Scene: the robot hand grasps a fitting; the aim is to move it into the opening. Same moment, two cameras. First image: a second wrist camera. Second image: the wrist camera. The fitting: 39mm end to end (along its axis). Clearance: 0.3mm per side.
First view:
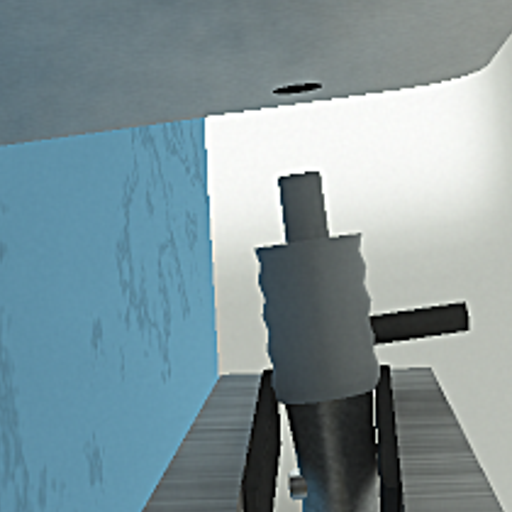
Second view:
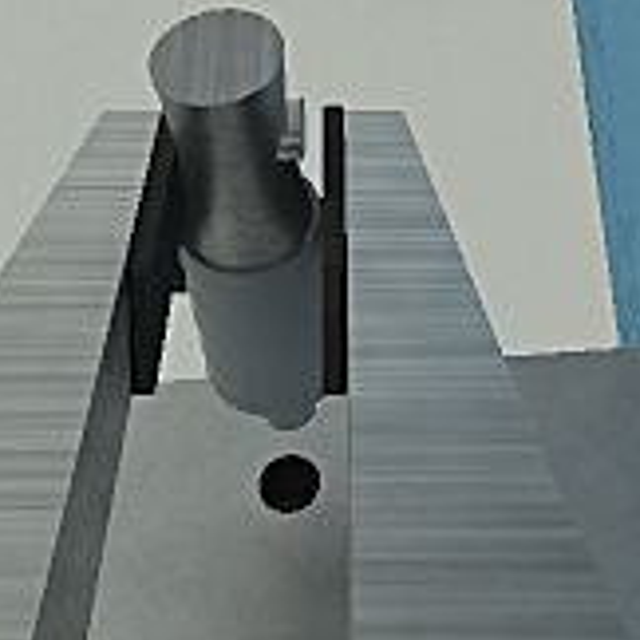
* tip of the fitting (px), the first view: (299, 174)
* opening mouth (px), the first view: (297, 88)
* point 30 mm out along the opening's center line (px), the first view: (336, 370)
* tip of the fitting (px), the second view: (289, 406)
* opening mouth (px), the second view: (289, 483)
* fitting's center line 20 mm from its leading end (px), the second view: (255, 244)
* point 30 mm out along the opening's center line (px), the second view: (238, 247)
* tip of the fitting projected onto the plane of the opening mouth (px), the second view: (302, 472)
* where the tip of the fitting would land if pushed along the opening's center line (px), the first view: (287, 91)
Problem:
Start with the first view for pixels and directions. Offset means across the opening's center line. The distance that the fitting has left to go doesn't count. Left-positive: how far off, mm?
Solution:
1.1 mm
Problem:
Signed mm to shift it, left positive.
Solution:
-1.1 mm
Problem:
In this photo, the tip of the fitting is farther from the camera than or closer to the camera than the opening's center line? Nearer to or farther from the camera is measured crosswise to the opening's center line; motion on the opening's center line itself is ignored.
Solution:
farther
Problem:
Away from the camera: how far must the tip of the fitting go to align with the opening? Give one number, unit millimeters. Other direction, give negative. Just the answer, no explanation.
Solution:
-1.0
